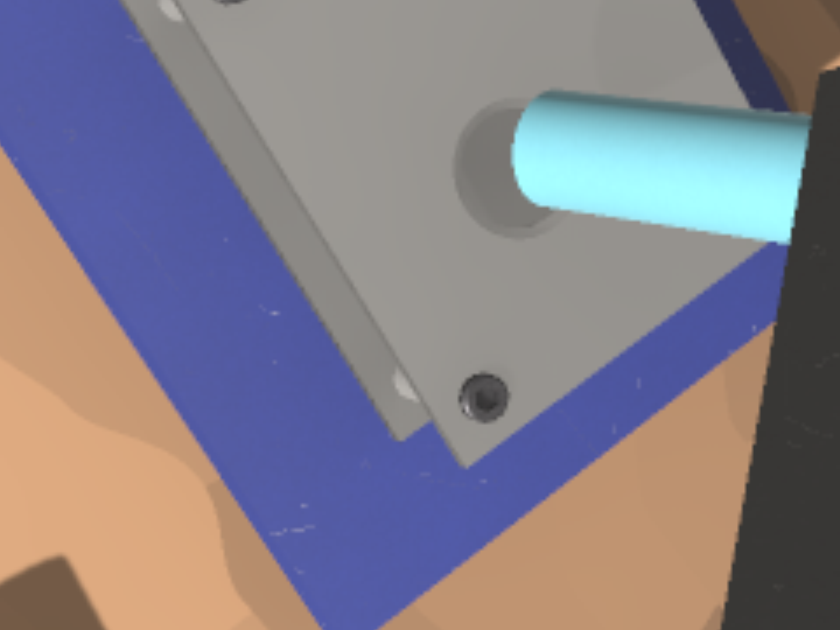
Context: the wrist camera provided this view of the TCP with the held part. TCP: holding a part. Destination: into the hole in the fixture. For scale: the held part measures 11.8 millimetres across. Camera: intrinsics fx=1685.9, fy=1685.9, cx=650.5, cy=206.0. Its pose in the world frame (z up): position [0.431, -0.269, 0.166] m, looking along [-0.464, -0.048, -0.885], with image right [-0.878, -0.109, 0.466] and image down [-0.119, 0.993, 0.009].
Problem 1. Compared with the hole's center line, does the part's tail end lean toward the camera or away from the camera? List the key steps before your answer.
Tip at (551,148)
20 mm back along its center line: (716,169)
If it were straight, that would be at (643,143)
The difference has a component of 83.6 px away from the camera
At about 9.55 px/mm, that's 83.6 / 9.55 = 8.8 mm
Its tail end leans asin(8.8 / 20) = 26° that way, so its tip points toward the camera
Answer: away
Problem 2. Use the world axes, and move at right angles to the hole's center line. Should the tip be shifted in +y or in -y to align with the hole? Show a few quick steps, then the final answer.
Move down in the image ≈ 2.0 mm, along [-0.17, 0.99, 0.00]
Move away from the camera ≈ 2.8 mm, along [-0.99, -0.17, 0.00]
y: 2.0 × 0.99 + 2.8 × -0.17 = 1.5 mm
Answer: +y
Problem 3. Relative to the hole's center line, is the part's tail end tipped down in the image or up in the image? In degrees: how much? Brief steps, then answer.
Tip at (551,148)
20 mm back along its center line: (716,169)
If it were straight, that would be at (643,143)
The difference has a component of 28.8 px down in the image
At about 10.91 px/mm, that's 28.8 / 10.91 = 2.6 mm
Its tail end leans asin(2.6 / 20) = 7° that way, so its tip points up in the image
Answer: down, 7°
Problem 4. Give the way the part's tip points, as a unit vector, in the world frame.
[0.45, -0.06, -0.89]
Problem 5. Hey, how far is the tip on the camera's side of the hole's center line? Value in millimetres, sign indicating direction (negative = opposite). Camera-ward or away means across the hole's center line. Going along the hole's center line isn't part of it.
2.8
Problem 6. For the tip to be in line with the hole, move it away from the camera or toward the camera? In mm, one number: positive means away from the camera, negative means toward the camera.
2.8
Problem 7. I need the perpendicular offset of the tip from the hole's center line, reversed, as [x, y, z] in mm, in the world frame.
[-3.1, 1.5, 0.0]
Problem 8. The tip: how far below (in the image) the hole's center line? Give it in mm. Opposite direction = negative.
-2.0
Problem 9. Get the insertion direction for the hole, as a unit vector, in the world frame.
[0.00, 0.00, -1.00]
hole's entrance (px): (519,168)
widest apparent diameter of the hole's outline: 120 px
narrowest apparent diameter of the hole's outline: 110 px
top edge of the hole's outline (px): (517,108)
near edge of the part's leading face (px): (513,153)
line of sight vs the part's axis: 51°
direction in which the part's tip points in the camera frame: [-0.81, -0.12, 0.58]
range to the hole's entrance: 18.4 cm
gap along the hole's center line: 14.6 mm
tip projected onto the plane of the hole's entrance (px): (495,151)
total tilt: 27°
